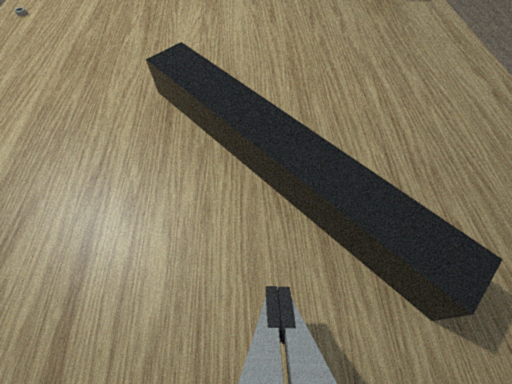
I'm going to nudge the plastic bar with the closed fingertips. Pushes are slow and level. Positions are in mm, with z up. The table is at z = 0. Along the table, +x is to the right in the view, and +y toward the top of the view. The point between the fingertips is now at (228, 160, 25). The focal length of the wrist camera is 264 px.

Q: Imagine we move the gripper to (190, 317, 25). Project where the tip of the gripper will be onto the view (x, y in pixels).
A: (218, 77)

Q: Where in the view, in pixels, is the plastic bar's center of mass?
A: (279, 151)

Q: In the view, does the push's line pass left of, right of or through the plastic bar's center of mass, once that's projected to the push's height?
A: Left of it

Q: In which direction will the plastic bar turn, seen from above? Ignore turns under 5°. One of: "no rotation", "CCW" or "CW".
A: CW

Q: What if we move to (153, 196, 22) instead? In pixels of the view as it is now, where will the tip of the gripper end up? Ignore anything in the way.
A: (135, 223)
